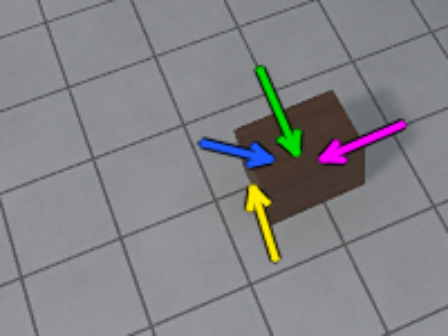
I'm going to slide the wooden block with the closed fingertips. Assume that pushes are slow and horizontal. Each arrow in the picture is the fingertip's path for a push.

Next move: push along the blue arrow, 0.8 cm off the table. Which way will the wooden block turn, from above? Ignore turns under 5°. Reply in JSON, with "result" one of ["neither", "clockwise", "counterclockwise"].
{"result": "counterclockwise"}
